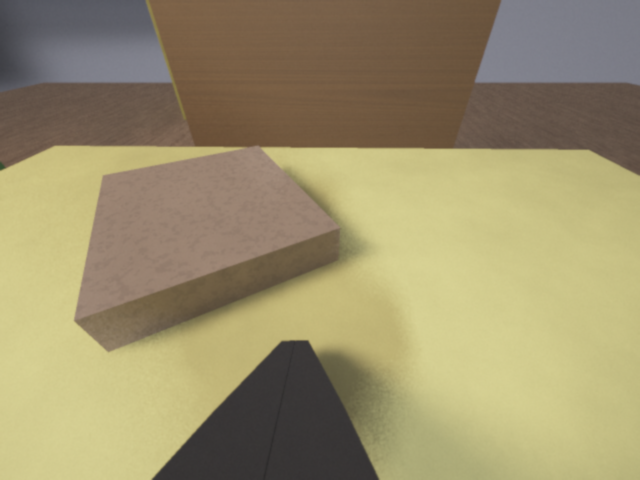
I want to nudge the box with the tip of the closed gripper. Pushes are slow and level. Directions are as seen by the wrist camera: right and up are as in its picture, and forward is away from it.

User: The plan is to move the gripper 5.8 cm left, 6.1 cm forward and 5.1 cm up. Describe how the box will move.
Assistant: It slides along with almost no turn.

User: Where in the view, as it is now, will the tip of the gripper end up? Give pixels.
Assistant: (216, 232)

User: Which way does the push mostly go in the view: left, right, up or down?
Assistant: up

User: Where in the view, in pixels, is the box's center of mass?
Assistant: (209, 213)

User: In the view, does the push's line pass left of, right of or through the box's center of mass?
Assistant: Through it
